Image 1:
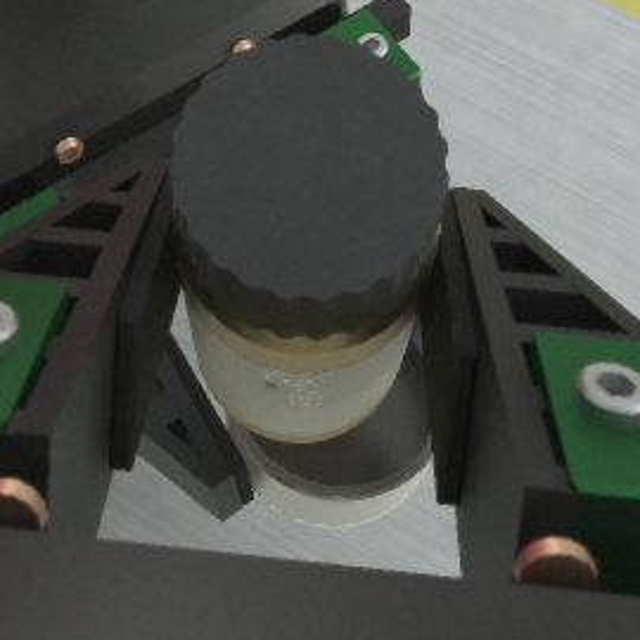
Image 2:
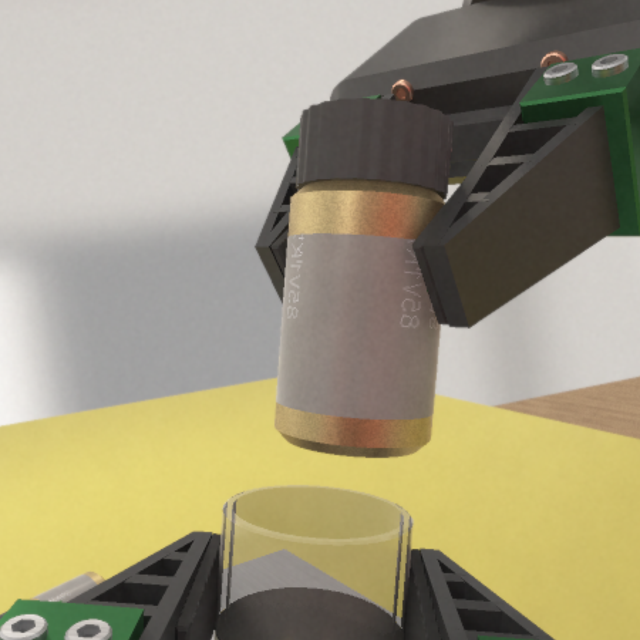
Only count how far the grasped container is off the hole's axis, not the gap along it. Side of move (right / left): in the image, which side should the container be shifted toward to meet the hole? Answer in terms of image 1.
Right
